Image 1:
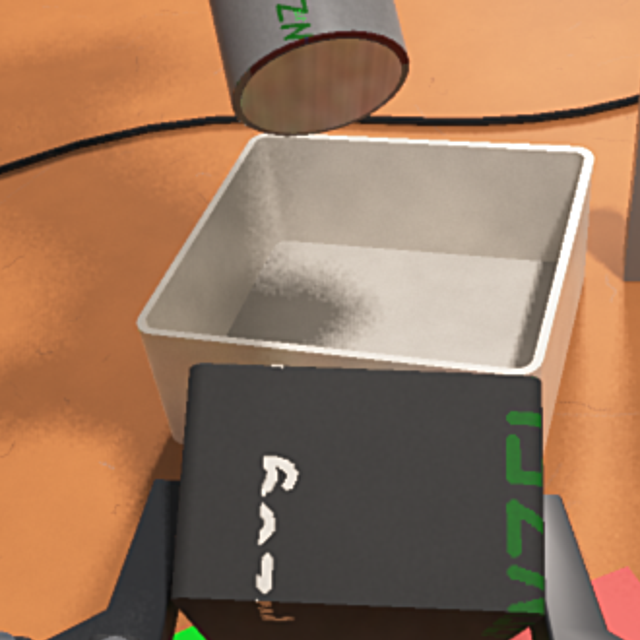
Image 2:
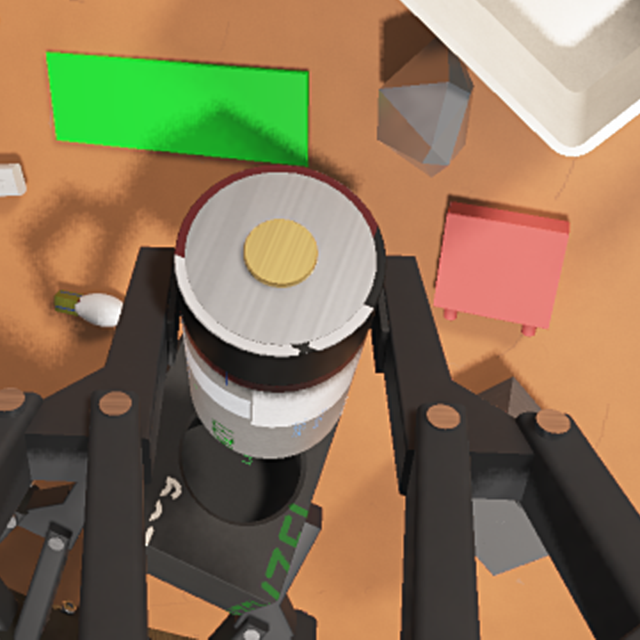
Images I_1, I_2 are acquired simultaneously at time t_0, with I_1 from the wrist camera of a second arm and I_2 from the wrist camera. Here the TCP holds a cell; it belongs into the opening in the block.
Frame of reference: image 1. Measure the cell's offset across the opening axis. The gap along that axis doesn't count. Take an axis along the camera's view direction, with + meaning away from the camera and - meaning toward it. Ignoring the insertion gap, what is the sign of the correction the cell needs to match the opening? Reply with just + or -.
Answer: +

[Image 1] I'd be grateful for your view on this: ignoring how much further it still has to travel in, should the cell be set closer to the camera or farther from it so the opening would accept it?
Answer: farther

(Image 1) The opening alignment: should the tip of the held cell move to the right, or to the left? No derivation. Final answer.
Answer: Right

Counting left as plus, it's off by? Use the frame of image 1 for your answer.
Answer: 12.0 mm

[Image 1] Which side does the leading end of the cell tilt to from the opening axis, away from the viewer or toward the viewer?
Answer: Away

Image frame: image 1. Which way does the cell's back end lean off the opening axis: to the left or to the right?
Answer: Left

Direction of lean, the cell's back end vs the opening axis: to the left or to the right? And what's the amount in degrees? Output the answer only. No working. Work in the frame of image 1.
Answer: Left, 14°
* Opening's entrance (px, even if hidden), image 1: (377, 437)
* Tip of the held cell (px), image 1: (321, 89)
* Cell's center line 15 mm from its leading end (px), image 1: (303, 16)
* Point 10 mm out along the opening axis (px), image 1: (378, 381)
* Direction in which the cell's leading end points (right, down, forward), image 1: [0.21, 0.96, -0.19]
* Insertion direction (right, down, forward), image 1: [-0.05, 0.96, -0.27]
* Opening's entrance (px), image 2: (243, 457)
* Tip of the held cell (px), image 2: (268, 380)
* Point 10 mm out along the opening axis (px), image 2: (253, 448)
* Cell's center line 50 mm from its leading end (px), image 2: (277, 283)
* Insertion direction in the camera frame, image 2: [-0.25, 0.44, 0.86]
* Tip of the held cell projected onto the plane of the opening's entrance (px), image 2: (197, 451)
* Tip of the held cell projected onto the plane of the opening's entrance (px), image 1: (305, 427)
